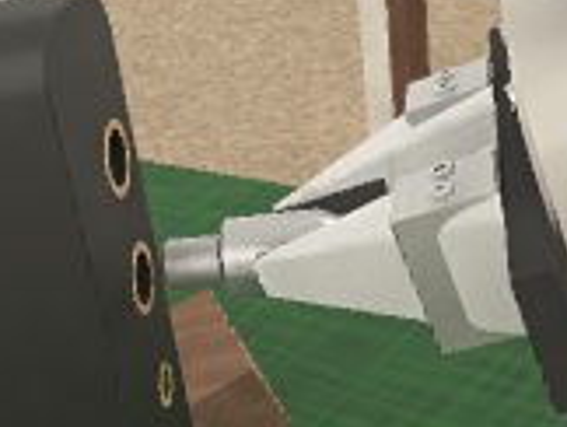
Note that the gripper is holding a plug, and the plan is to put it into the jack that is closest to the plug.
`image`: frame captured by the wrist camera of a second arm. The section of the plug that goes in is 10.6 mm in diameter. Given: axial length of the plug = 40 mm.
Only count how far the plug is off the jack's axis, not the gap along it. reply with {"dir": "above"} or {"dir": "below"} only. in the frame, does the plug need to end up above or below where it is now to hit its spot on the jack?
{"dir": "below"}

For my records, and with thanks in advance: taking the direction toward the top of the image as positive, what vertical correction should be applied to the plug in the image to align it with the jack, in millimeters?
-2.0 mm

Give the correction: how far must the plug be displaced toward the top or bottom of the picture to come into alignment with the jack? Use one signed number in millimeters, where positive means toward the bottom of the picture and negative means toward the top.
+2.0 mm
